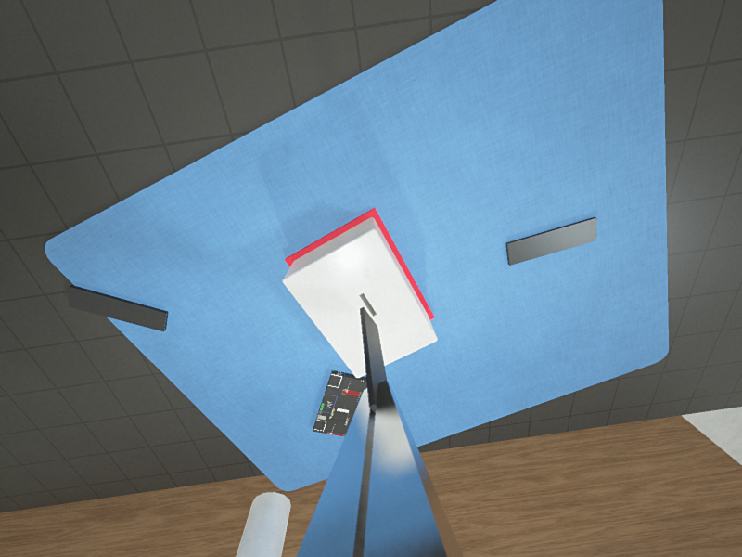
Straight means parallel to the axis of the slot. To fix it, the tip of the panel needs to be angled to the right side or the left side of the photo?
It needs to be angled to the right side.
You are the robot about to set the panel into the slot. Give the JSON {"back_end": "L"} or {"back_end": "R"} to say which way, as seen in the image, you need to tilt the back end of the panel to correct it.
{"back_end": "L"}
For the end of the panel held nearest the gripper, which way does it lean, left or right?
right
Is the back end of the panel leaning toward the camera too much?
No
